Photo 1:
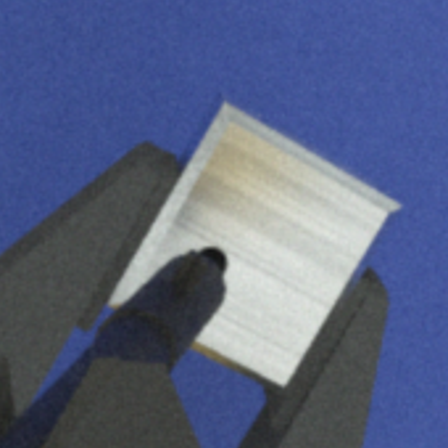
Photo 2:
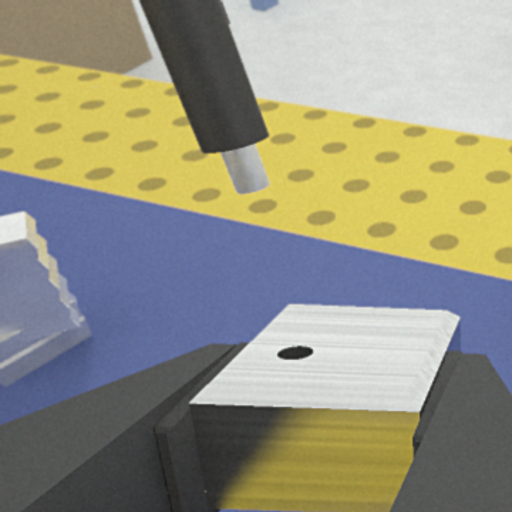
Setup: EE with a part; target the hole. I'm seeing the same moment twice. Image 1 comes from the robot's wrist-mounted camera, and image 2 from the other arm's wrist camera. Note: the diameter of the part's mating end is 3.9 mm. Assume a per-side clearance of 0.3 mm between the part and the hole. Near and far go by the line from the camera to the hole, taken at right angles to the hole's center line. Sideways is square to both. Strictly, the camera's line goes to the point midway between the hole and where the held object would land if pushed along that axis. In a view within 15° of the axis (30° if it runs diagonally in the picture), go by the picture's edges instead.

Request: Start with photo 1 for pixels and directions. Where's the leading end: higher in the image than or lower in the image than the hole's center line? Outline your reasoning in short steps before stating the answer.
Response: Leading end at (200, 277), hole at (210, 263)
Gap along the axis ≈ 20.5 mm
Pushed straight in, it lands at (193, 240)
Its miss has a component of 23.2 px up in the image
Scale that way ≈ 7.85 px/mm
Offset = 23.2 / 7.85 = 3.0 mm
Final answer: higher

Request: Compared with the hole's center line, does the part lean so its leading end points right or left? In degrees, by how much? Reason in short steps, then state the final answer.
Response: Leading end at (200, 277)
30 mm back along its center line: (138, 345)
If it were straight, that would be at (214, 349)
The difference has a component of 76.2 px left
At about 11.18 px/mm, that's 76.2 / 11.18 = 6.8 mm
Its back end leans asin(6.8 / 30) = 13° that way, so its leading end points right
Final answer: right, 13°

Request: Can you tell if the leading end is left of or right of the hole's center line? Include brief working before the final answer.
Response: Leading end at (200, 277), hole at (210, 263)
Gap along the axis ≈ 20.5 mm
Pushed straight in, it lands at (193, 240)
Its miss has a component of 15.7 px left
Scale that way ≈ 8.16 px/mm
Offset = 15.7 / 8.16 = 1.9 mm
Final answer: left
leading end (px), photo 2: (253, 188)
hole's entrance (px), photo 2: (295, 352)
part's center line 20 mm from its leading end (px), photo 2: (182, 6)
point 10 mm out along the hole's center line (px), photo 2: (286, 277)
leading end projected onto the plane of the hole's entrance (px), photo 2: (274, 347)
